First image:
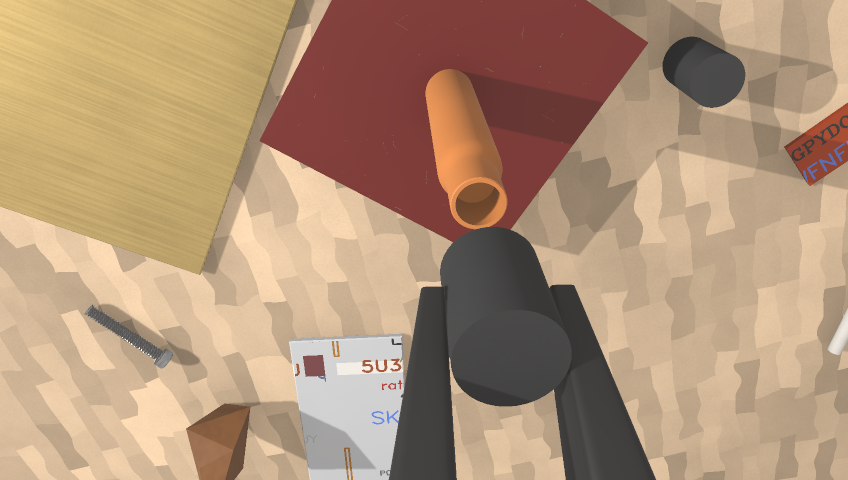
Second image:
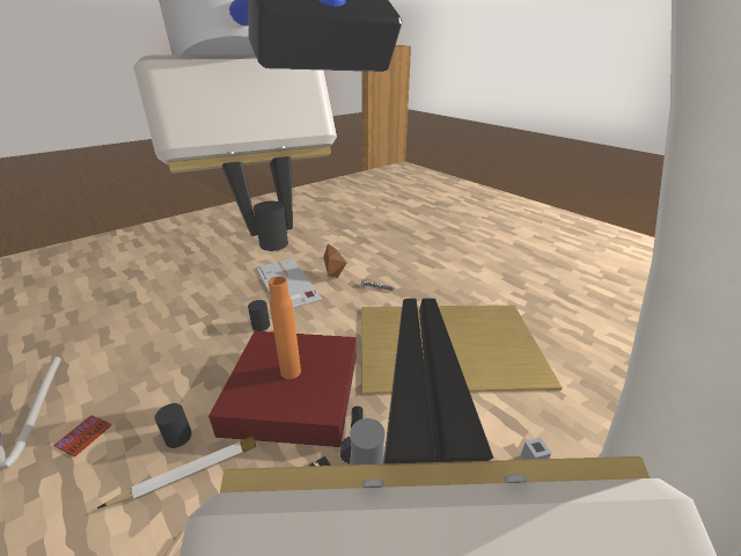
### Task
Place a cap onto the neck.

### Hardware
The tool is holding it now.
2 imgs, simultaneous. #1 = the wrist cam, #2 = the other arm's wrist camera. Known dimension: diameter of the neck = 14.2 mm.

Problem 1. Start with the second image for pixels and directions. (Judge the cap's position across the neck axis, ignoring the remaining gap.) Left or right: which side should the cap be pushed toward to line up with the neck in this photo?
left
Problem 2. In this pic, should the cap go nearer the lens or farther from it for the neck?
Nearer
